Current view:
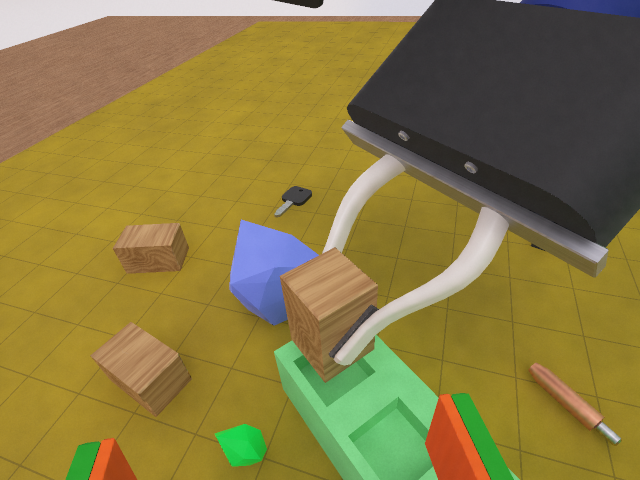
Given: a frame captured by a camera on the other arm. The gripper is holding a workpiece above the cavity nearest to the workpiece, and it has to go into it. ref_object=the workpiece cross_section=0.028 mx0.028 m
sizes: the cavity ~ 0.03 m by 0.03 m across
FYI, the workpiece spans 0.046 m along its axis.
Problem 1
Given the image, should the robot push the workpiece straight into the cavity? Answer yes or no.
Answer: Yes. It's lined up and straight, so guide it straight in.

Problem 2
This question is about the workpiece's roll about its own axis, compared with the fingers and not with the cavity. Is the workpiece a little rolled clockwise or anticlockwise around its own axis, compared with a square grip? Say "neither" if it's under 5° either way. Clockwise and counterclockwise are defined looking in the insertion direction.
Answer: neither

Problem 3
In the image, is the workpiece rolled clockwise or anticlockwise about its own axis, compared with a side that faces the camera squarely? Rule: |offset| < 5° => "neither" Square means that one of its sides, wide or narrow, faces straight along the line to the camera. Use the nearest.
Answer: Anticlockwise
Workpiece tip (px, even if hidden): (332, 345)
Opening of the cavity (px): (333, 366)
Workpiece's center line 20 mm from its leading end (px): (330, 319)
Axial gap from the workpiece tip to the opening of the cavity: 18.7 mm
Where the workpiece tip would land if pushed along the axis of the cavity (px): (333, 366)
